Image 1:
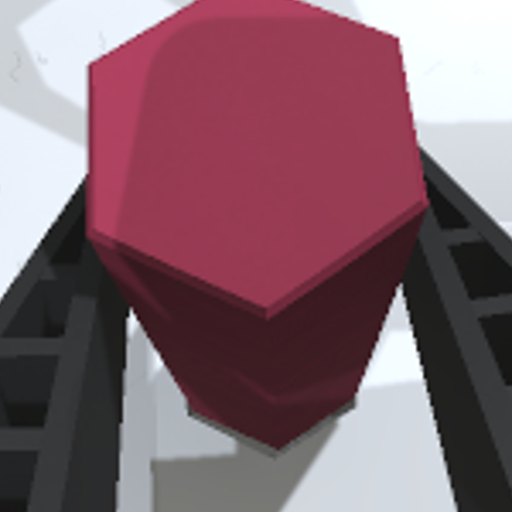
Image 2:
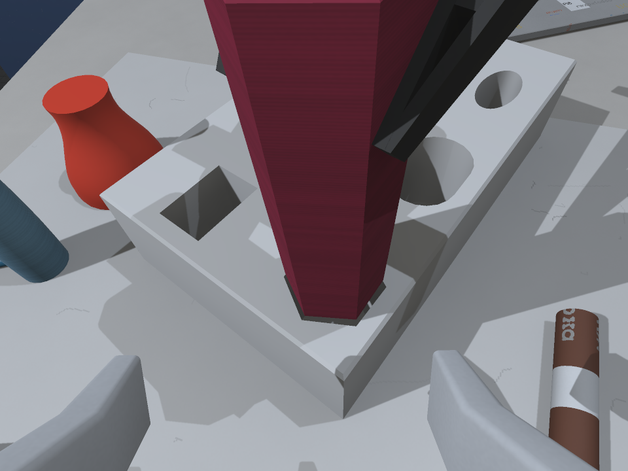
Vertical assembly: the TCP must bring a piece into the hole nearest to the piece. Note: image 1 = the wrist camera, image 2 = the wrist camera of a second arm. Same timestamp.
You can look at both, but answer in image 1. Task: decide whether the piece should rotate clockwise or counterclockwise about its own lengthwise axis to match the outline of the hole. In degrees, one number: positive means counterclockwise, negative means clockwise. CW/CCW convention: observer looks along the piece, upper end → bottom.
-2
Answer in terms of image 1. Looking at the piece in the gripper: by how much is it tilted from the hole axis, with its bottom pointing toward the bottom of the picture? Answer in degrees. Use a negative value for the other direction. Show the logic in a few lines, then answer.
Bottom at (270, 362)
50 mm back along its center line: (264, 292)
If it were straight, that would be at (288, 325)
The difference has a component of 34.0 px toward the top of the picture
At about 7.32 px/mm, that's 34.0 / 7.32 = 4.6 mm
Its upper end leans asin(4.6 / 50) = 5° that way, so its bottom points toward the bottom of the picture
Final answer: 5
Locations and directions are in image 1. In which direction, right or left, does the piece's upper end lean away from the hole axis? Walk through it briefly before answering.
Bottom at (270, 362)
50 mm back along its center line: (264, 292)
If it were straight, that would be at (288, 325)
The difference has a component of 23.3 px left
At about 7.58 px/mm, that's 23.3 / 7.58 = 3.1 mm
Its upper end leans asin(3.1 / 50) = 4° that way, so its bottom points right
Final answer: Left
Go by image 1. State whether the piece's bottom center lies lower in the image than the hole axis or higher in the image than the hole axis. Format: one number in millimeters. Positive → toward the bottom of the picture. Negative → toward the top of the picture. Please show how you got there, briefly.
Bottom at (270, 362), hole at (270, 365)
Gap along the axis ≈ 3.1 mm
Pushed straight in, it lands at (270, 364)
Its miss has a component of 0.9 px toward the top of the picture
Scale that way ≈ 5.33 px/mm
Offset = 0.9 / 5.33 = 0.2 mm
Final answer: -0.2
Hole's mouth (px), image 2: (334, 281)
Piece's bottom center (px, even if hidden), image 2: (333, 277)
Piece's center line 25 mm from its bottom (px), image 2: (331, 241)
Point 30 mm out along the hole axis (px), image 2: (333, 228)
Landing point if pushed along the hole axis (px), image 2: (333, 282)
